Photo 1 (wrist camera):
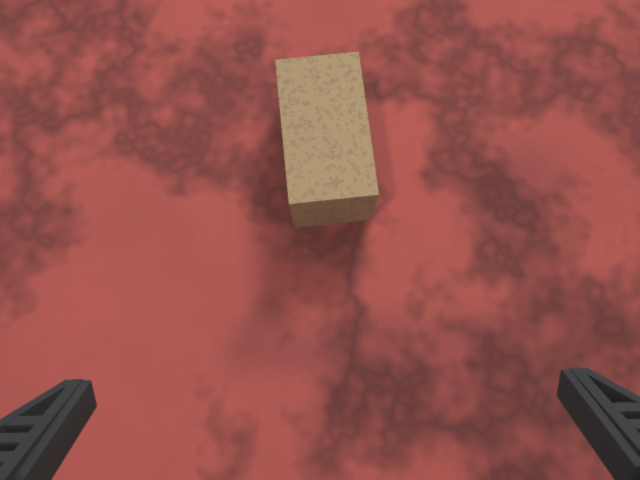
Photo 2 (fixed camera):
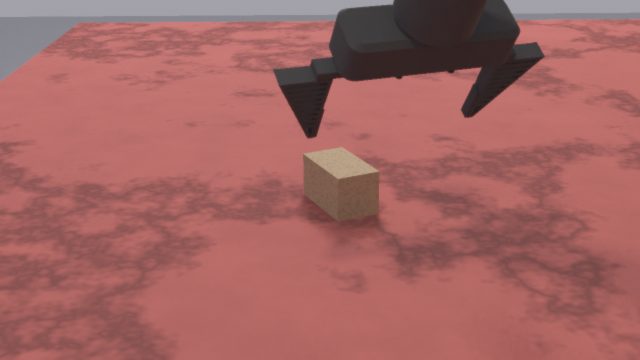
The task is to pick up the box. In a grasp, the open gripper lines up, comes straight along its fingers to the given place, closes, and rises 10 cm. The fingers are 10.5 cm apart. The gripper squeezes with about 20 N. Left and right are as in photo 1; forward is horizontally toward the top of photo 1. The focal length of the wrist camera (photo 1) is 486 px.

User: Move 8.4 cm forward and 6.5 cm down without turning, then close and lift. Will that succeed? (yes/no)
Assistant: yes

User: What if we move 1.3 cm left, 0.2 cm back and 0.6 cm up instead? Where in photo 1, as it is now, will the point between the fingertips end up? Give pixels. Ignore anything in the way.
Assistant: (265, 397)

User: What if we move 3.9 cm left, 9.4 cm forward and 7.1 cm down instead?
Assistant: (231, 142)
